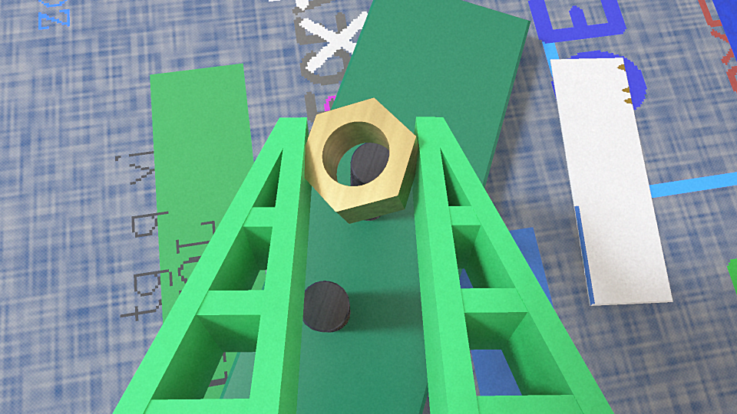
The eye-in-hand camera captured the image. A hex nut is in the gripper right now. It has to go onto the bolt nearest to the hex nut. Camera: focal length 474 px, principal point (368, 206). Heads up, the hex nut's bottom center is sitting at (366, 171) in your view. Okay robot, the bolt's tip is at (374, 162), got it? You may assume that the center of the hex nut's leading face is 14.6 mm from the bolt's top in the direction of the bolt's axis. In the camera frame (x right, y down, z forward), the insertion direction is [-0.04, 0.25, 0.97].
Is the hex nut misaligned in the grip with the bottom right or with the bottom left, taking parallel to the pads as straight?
Right
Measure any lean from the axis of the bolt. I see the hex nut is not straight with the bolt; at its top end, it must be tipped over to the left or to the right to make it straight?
It must be tipped to the right.
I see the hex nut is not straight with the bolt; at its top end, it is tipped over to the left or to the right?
It is tipped to the left.
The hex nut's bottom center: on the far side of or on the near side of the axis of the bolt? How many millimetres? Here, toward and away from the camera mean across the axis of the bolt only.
6.8 mm to the near side
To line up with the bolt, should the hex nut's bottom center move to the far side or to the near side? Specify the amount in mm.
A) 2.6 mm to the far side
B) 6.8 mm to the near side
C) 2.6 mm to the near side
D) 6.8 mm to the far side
D
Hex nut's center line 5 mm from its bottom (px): (358, 158)
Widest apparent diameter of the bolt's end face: 46 px
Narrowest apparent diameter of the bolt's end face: 43 px
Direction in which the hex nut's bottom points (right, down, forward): [0.20, 0.25, 0.95]
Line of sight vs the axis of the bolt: 20 degrees
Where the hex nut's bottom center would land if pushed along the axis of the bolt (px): (364, 201)
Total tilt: 13 degrees
